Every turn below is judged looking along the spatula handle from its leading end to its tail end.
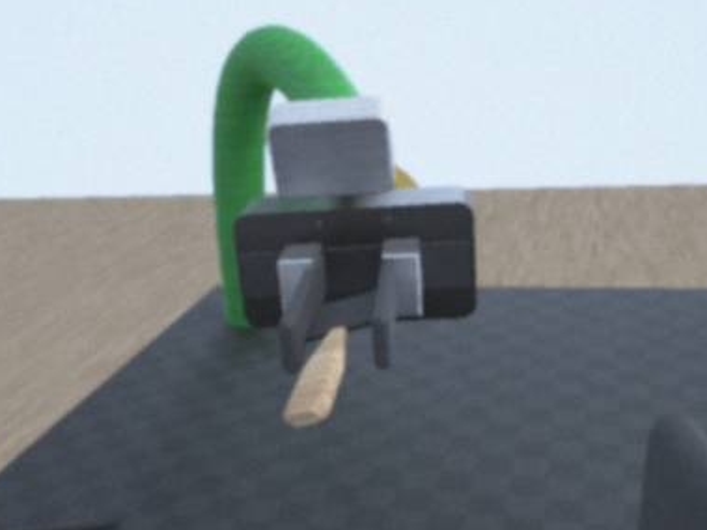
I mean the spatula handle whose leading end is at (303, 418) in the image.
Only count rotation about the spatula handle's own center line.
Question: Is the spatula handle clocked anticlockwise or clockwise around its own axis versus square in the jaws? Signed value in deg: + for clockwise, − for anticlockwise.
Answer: -13
